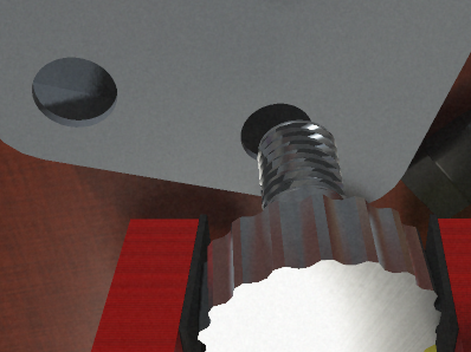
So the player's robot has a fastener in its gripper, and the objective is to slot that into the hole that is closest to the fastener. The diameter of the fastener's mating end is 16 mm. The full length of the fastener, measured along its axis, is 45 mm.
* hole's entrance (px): (277, 134)
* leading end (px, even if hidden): (296, 148)
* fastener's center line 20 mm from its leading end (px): (306, 222)
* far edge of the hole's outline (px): (285, 162)
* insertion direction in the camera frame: [-0.19, -0.62, 0.76]
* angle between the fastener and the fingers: 8 degrees
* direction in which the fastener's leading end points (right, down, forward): [-0.11, -0.70, 0.71]
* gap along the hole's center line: 19.0 mm
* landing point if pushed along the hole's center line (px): (281, 98)
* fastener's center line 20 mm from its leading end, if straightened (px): (316, 213)
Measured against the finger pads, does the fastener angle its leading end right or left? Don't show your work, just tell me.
left
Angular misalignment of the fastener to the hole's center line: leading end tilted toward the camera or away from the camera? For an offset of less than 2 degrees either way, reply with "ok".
toward
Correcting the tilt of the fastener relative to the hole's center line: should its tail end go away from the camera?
no
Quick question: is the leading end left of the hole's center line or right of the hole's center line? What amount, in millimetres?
right, 3.2 mm
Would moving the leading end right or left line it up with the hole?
left
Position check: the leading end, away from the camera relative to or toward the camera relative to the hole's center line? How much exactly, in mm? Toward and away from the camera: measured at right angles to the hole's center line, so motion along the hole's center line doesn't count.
toward, 9.2 mm
